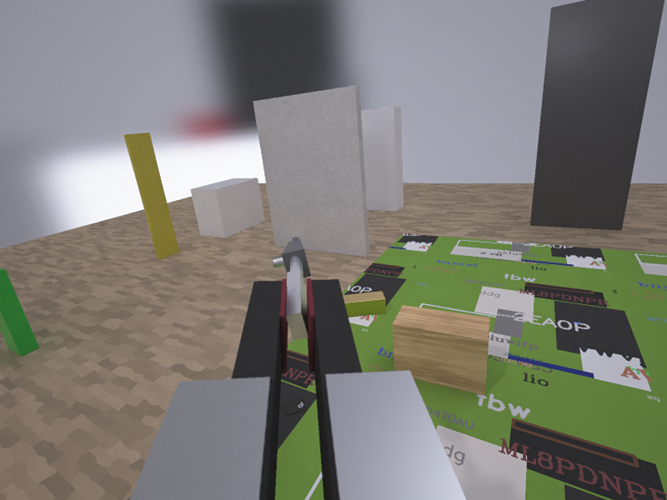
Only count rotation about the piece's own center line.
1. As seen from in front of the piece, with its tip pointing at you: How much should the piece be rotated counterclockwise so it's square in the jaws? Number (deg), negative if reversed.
13

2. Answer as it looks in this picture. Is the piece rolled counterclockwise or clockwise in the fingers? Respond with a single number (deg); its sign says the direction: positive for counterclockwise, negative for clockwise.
13

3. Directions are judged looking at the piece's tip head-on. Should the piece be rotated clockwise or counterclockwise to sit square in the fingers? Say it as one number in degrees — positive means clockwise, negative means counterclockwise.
-13
